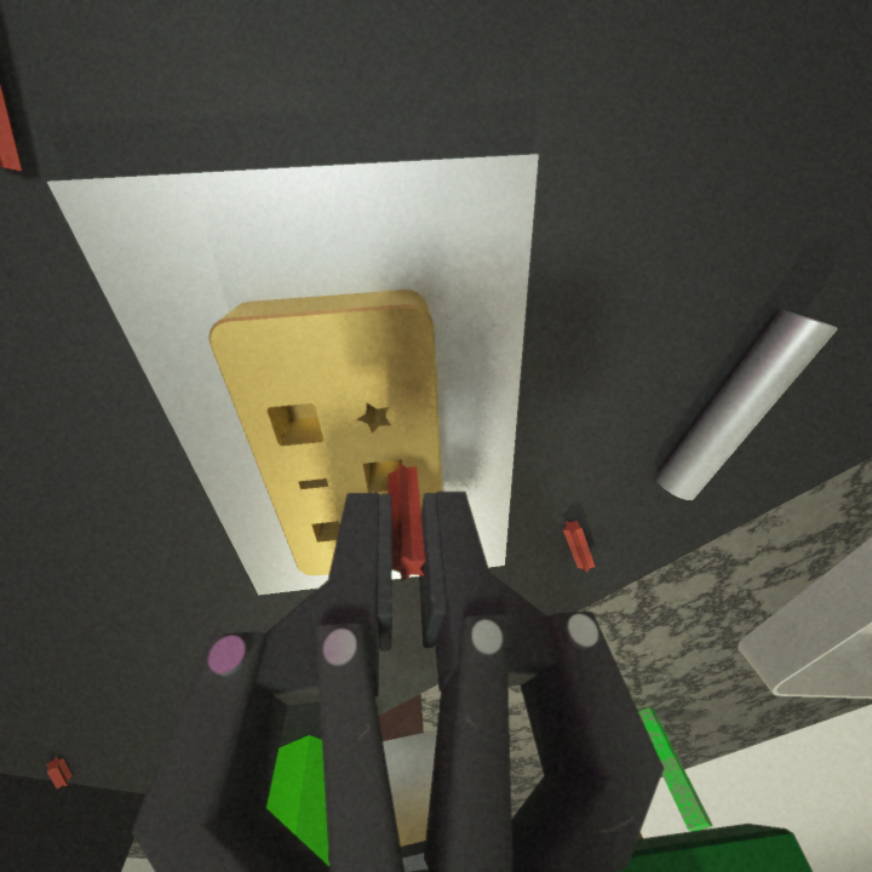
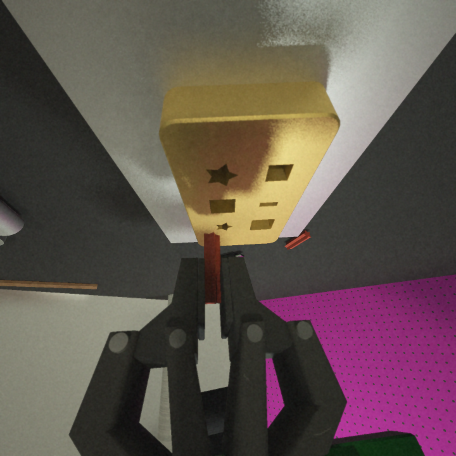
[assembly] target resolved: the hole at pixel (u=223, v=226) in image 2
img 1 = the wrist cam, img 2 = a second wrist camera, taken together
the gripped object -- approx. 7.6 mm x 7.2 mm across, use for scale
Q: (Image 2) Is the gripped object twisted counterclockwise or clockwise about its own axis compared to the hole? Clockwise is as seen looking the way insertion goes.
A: Clockwise
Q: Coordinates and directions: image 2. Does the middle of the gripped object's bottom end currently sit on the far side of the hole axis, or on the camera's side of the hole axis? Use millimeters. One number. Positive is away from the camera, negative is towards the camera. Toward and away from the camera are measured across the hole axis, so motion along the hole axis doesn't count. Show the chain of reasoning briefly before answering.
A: Image 2: leading end at (210, 235), hole at (223, 226)
Image 1: leading end at (403, 473), hole at (375, 417)
Let g be the gap along the axis, d the offset away from image 2's camera, and s the offset to the right in image 2
s ≈ -6.5 mm
In image 2 it looks 3.6 mm out along the axis: 0.89 g + 0.45 d + 0.02 s = 3.6
In image 1 it looks 14.0 mm out along the axis: 0.51 g - 0.85 d + 0.13 s = 14.0
Solving: g = 10.0 mm, d = -11.5 mm
Final answer: -11.5
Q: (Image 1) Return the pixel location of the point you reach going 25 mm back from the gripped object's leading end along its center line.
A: (407, 551)
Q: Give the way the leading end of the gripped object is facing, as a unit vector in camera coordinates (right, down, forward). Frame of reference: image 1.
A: [-0.10, -0.54, 0.83]
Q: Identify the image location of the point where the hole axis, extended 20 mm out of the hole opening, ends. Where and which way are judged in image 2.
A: (225, 263)
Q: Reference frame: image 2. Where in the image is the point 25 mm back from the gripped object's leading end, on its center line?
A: (212, 291)
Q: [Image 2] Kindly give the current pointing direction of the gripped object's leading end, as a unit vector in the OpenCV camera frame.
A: [-0.06, -0.89, 0.45]
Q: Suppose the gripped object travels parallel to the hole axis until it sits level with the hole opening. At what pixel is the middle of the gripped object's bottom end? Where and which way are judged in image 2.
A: (210, 216)
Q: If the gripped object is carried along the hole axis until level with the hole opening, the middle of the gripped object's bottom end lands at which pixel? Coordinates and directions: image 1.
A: (402, 451)
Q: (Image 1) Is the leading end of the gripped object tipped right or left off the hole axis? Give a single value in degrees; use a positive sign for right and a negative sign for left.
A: 0
